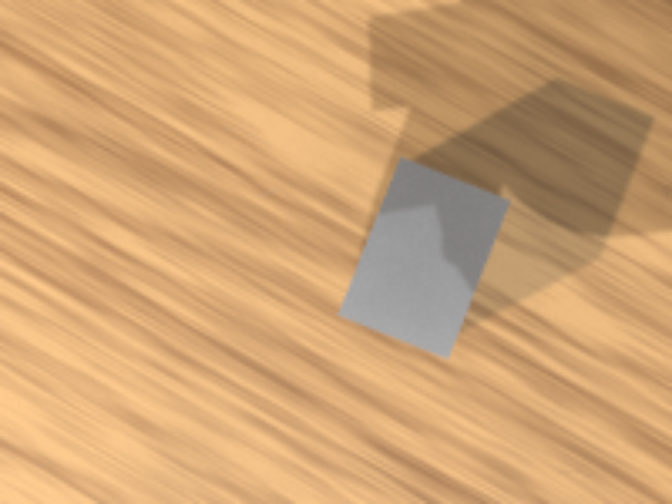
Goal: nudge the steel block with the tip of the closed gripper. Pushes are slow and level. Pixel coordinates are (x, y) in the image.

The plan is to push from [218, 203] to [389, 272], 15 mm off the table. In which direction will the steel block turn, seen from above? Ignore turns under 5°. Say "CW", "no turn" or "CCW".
CCW
